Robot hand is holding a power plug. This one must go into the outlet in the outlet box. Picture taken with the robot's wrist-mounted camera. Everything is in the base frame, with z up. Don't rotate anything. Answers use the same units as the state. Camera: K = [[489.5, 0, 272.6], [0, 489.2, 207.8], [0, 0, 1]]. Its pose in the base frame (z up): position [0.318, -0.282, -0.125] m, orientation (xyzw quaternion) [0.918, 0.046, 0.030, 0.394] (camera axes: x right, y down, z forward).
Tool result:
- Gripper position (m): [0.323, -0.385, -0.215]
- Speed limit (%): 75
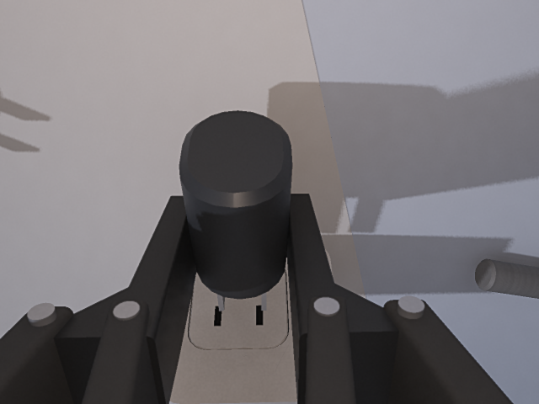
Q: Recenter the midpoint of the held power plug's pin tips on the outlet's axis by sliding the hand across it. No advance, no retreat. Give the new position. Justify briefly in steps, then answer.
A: Now at [0.323, -0.385, -0.215]
Move by [-0.001, 0.000, 0.003]
x: 0.323 - 0.001 = 0.322
y: -0.385 + 0.000 = -0.385
z: -0.215 + 0.003 = -0.212
Answer: [0.322, -0.385, -0.212]
